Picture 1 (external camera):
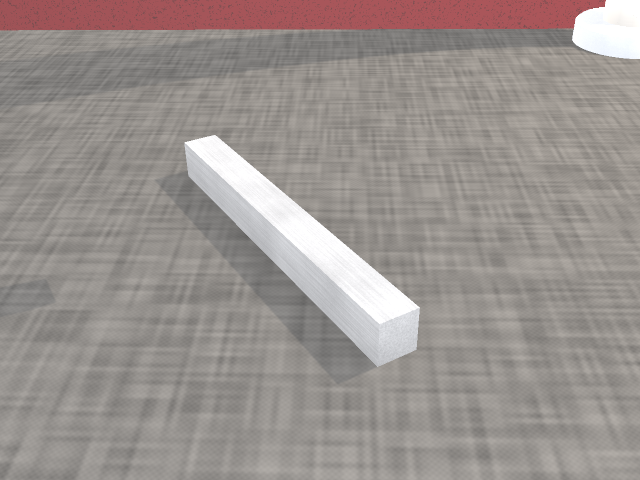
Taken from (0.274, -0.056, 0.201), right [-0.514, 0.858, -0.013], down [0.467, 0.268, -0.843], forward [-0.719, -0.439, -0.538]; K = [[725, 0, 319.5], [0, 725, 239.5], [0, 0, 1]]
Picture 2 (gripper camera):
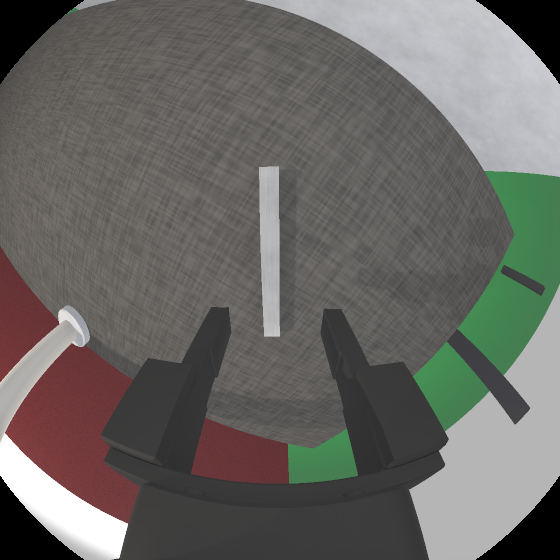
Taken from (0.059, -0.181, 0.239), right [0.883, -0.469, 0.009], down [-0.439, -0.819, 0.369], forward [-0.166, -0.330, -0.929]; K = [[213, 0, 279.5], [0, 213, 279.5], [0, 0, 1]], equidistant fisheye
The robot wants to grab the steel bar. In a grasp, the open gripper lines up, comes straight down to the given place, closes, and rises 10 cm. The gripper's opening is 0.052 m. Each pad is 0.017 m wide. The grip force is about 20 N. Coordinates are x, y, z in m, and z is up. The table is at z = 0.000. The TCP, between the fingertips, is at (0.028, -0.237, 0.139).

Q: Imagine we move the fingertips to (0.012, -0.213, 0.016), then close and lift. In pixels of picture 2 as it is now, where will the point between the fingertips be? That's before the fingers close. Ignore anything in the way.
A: (253, 246)

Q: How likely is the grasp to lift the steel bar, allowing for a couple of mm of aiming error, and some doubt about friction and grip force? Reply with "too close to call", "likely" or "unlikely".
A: too close to call

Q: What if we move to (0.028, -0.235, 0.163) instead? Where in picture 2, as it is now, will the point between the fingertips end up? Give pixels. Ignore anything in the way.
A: (274, 346)

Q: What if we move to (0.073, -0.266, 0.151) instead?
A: (373, 335)

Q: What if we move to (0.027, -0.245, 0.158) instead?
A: (282, 352)

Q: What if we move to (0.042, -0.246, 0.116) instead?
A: (302, 303)
